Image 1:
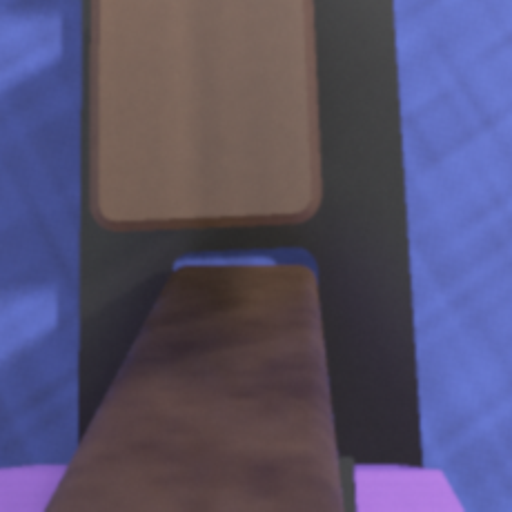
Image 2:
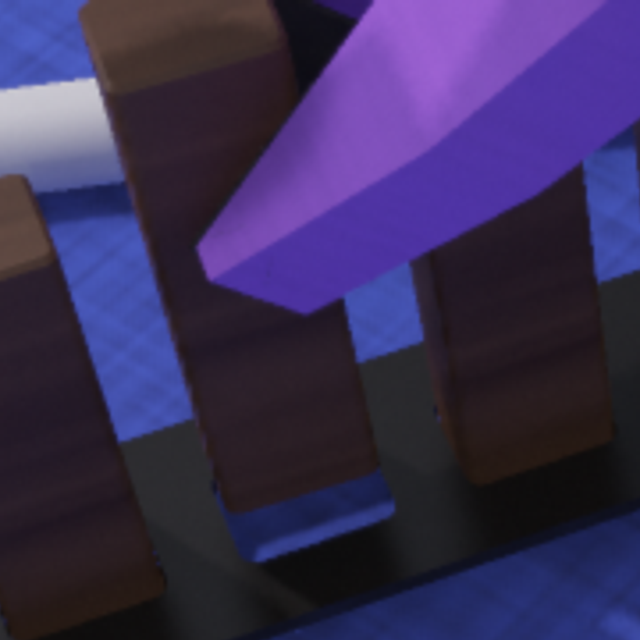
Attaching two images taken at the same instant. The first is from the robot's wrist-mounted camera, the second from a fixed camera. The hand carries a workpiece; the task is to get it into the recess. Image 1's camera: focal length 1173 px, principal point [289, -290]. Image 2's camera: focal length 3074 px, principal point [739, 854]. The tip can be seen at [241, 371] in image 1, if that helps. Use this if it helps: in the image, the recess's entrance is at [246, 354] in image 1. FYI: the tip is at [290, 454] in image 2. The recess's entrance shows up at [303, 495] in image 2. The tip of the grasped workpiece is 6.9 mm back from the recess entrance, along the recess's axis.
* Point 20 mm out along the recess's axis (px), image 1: [237, 420]
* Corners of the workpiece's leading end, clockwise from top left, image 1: [175, 271], [309, 271], [310, 475], [170, 475]
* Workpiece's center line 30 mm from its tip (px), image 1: [222, 499]
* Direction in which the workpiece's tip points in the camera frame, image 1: [0.00, 0.28, 0.96]
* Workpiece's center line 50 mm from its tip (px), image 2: [199, 94]
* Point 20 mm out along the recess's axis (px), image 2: [270, 367]
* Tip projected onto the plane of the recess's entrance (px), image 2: [301, 496]
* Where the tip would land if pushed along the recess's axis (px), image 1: [244, 351]
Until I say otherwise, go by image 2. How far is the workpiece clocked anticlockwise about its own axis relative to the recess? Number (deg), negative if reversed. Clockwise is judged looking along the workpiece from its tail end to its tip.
-2
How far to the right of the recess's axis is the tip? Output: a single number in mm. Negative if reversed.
-0.2
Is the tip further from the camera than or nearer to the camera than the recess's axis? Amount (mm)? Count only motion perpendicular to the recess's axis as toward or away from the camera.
Nearer, 0.2 mm
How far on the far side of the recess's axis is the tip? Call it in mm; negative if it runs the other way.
-0.2
